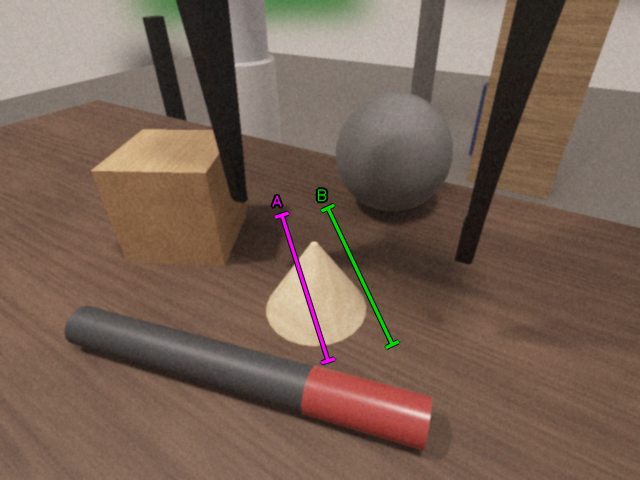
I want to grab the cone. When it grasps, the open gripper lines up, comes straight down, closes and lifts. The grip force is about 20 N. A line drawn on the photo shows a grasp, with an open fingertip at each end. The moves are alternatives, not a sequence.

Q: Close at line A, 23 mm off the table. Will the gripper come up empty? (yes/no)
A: yes

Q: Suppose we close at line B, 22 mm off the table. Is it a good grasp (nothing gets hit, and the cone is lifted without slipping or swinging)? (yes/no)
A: no

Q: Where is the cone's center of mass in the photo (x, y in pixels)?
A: [315, 290]
